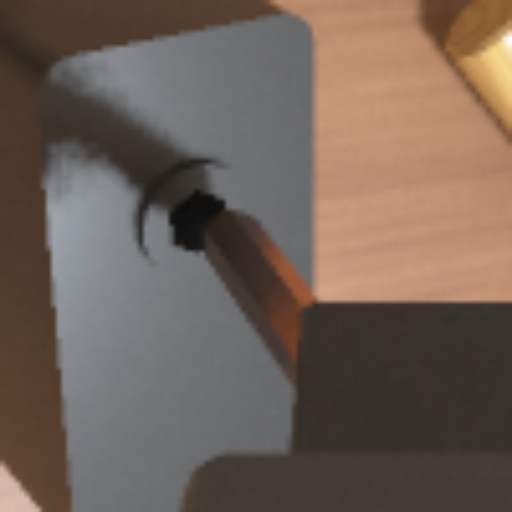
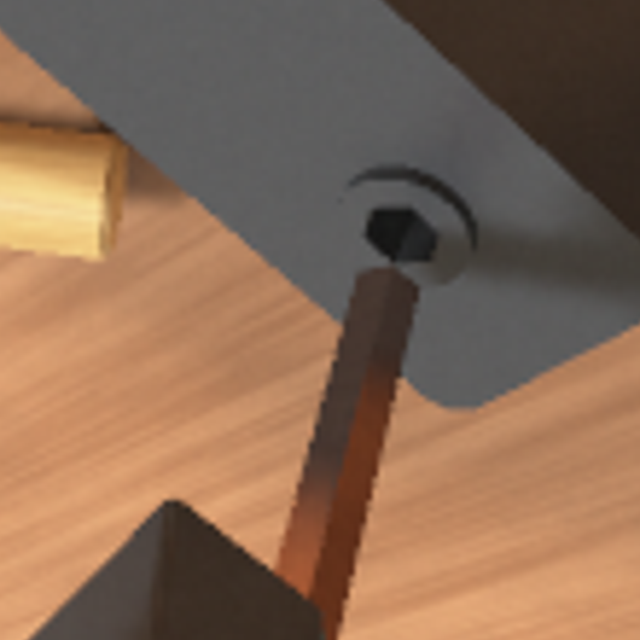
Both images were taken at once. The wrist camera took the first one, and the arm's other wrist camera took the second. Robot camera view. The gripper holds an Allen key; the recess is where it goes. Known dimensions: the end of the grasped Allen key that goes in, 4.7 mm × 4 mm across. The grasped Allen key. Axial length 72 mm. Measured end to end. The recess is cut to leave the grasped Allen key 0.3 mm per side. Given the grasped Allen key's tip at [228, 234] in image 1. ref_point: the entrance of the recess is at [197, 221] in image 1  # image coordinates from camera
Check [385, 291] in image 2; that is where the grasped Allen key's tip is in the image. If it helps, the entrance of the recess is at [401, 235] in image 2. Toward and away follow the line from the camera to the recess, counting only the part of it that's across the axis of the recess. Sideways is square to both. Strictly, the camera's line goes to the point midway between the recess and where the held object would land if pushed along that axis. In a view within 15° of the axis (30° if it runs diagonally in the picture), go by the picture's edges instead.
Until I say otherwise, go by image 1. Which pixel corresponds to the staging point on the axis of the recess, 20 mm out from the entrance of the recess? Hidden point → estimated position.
[341, 330]
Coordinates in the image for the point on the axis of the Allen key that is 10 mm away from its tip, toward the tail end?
[270, 292]
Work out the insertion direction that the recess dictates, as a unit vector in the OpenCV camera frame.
[-0.55, -0.38, 0.74]
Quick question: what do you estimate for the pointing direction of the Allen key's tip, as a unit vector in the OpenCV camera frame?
[-0.35, -0.41, 0.84]
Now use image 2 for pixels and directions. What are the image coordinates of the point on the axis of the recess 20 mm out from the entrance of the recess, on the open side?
[294, 463]
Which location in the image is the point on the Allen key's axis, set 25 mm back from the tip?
[314, 566]
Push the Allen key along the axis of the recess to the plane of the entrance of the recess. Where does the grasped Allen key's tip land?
[407, 243]
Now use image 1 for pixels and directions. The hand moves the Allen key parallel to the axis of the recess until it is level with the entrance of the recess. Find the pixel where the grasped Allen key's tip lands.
[199, 212]
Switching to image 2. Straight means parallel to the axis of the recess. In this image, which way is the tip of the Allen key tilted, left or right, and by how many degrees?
Left, 6 degrees
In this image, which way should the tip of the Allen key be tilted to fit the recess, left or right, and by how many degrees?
Right, 6 degrees
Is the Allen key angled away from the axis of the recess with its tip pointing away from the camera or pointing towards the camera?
away
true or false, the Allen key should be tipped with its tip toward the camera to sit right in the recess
true
